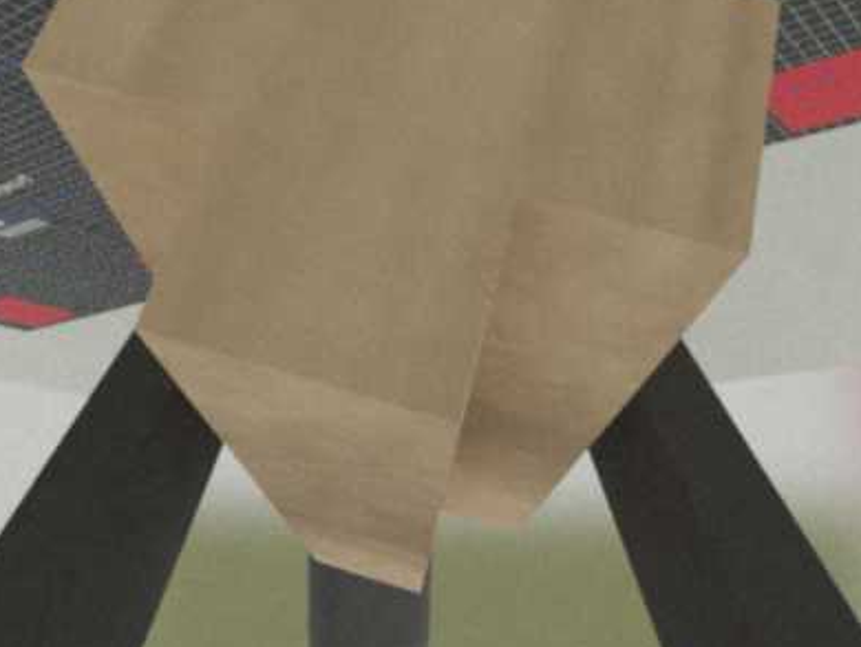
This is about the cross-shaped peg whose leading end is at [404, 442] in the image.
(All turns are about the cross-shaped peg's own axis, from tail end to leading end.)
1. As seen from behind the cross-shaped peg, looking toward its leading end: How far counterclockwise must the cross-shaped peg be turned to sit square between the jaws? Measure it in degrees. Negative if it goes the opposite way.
15
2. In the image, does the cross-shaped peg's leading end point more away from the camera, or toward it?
away
